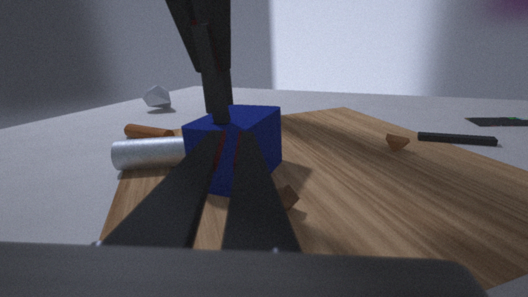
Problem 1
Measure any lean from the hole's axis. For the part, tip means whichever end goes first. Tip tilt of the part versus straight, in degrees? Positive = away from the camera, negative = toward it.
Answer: +7°
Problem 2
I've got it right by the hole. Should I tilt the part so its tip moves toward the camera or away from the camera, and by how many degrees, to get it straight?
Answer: Tip toward the camera, 7°
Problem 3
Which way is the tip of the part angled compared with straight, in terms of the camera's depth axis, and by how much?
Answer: Away from the camera, 7°
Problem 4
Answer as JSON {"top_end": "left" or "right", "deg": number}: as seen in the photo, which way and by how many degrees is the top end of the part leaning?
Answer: {"top_end": "left", "deg": 6}
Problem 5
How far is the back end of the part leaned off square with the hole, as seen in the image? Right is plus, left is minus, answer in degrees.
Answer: -6°
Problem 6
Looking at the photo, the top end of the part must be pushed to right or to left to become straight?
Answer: right
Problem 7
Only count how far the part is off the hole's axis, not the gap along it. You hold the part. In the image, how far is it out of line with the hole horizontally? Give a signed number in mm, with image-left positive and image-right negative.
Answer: -1 mm
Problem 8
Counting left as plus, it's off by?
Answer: -1 mm
